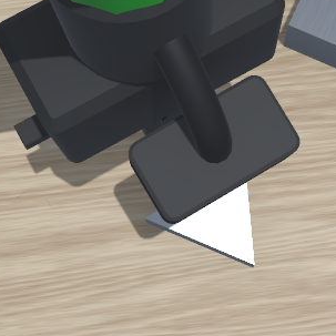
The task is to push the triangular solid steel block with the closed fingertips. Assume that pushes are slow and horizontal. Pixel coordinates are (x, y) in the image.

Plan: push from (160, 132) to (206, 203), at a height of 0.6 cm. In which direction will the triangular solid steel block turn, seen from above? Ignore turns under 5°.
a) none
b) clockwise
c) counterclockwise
a
